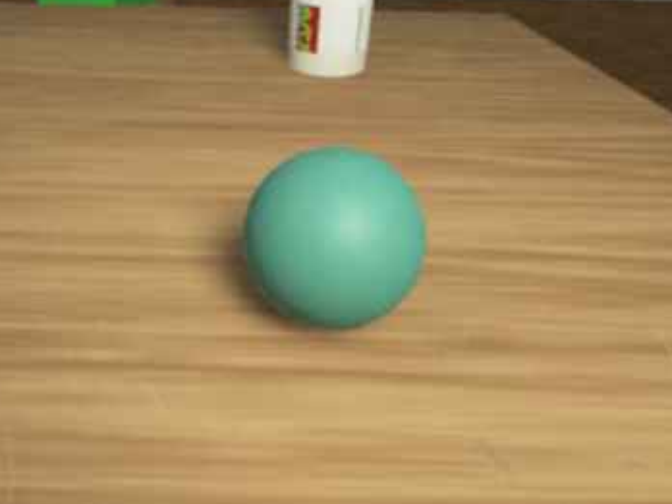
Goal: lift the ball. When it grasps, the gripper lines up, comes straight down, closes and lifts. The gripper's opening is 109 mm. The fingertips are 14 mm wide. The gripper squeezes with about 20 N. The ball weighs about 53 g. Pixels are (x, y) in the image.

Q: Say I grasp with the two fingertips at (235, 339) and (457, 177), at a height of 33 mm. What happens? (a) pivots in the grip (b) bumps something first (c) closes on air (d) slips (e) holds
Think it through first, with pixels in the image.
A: Way in: clear.
The fingers overlap it by 21 mm from their tips.
Width at the pads: 51 mm
Once gripped, the pads press on it about 20° from head-on.
Weight: about 53 g
Center of mass: (332, 237), 13 mm horizontally from the middle of where it's gripped
The pads can hold that.
Answer: e
